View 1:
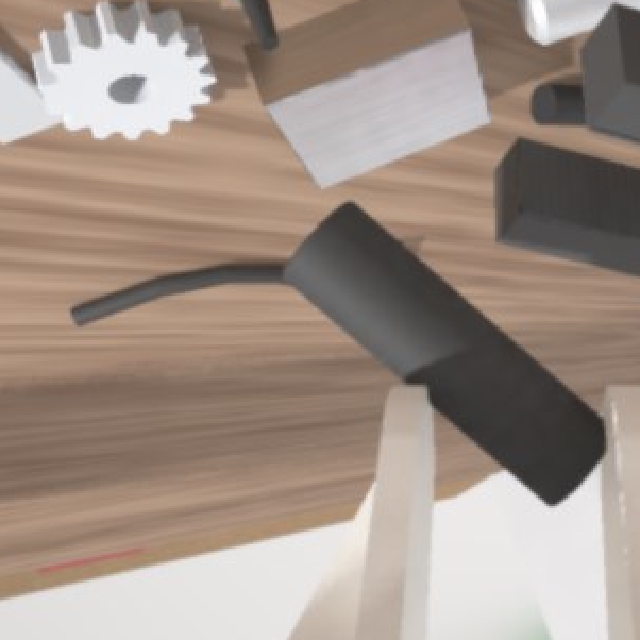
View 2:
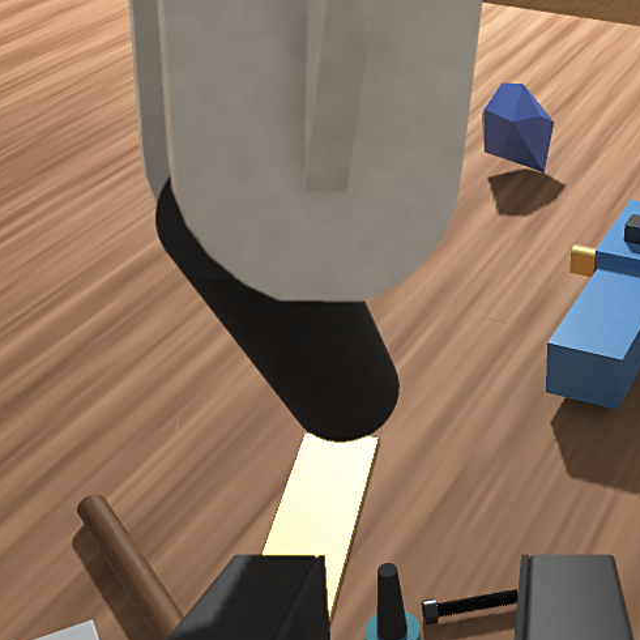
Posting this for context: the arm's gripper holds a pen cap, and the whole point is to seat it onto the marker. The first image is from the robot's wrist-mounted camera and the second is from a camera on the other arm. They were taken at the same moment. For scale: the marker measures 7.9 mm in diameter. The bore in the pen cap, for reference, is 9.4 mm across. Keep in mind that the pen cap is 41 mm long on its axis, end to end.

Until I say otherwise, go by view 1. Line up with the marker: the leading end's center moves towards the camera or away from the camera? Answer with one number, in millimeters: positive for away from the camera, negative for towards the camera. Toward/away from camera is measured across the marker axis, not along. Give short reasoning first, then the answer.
View 1: leading end at [316, 238], marker at [270, 44]
View 2: leading end at [345, 391], marker at [387, 569]
Let g be the gap along the axis, d the offset away from view 1's camera, and s the offset to the right in view 1
s ≈ -2.3 mm
In view 1 it looks 21.9 mm out along the axis: 0.77 g + 0.64 d + 0.01 s = 21.9
In view 2 it looks -3.1 mm across the axis (right is positive): -0.98 d + 0.22 s = -3.1
Solving: g = 26.3 mm, d = 2.6 mm
Final answer: -2.6
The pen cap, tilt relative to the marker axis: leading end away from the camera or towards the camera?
Towards
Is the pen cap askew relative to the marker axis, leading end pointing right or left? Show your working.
Leading end at [316, 238]
30 mm back along its center line: [511, 406]
If it were straight, that would be at [400, 481]
The difference has a component of 134.8 px right
At about 9.07 px/mm, that's 134.8 / 9.07 = 14.9 mm
Its tail end leans asin(14.9 / 30) = 30° that way, so its leading end points left
Final answer: Left
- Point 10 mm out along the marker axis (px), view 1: [292, 108]
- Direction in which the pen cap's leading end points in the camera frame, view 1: [-0.75, -0.66, -0.05]
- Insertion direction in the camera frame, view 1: [-0.37, -0.86, 0.35]
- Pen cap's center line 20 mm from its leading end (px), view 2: [301, 318]
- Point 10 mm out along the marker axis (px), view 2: [382, 509]
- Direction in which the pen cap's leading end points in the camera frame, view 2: [0.02, 0.34, 0.94]
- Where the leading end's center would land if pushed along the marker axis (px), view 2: [361, 562]
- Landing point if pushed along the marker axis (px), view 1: [256, 62]
